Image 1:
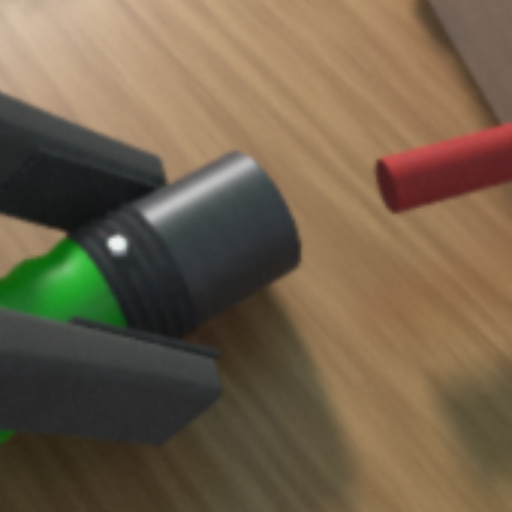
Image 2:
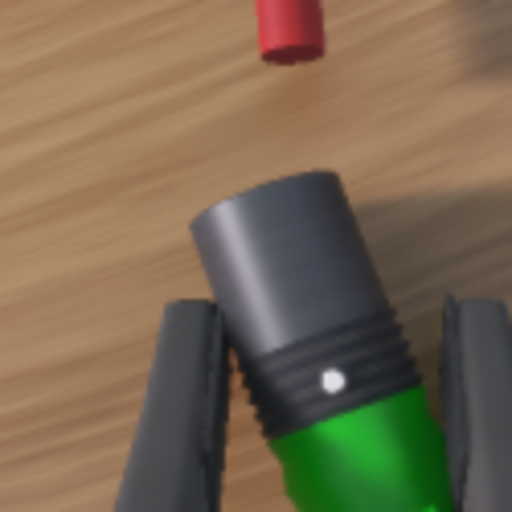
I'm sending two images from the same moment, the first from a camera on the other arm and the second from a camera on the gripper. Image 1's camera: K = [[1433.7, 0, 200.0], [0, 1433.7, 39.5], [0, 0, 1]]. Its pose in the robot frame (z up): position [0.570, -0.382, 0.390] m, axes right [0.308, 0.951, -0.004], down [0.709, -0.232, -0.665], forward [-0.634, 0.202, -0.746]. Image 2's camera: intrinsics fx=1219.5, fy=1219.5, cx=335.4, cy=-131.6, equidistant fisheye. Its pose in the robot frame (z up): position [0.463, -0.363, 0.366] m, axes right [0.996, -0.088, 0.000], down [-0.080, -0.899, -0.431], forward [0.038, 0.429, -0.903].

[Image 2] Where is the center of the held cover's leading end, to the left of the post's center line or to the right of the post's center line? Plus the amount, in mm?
5 mm left
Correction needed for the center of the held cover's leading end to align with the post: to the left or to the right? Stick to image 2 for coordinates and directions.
Right
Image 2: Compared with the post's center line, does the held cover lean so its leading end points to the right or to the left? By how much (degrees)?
15.7 degrees left
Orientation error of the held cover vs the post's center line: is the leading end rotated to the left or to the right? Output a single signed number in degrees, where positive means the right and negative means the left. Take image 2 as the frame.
-15.7
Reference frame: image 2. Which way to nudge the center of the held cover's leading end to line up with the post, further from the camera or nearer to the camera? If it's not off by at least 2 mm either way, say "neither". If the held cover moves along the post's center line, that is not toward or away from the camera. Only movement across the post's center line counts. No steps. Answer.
Nearer
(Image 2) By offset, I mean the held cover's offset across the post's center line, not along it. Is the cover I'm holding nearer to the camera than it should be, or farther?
It's farther than it should be.
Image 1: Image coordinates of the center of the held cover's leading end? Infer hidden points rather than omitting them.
[262, 210]
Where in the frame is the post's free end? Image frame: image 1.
[386, 186]
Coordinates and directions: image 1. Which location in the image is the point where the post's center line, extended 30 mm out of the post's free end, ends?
[190, 240]
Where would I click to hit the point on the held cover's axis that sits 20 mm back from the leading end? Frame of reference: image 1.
[148, 273]
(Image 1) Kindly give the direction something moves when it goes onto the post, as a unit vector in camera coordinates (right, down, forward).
[0.95, -0.23, 0.20]
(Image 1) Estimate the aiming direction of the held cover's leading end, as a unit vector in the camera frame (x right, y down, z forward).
[0.83, -0.41, 0.37]
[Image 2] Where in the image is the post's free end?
[293, 55]
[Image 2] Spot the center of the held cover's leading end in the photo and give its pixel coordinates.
[263, 200]
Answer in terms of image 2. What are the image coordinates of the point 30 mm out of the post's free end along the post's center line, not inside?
[313, 294]
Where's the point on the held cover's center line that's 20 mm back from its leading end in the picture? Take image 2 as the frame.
[319, 348]
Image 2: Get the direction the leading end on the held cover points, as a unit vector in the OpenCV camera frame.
[-0.35, -0.84, 0.41]
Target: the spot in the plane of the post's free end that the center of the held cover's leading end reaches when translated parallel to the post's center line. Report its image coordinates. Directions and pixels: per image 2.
[254, 70]
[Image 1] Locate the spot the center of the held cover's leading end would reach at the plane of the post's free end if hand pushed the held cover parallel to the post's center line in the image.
[369, 181]
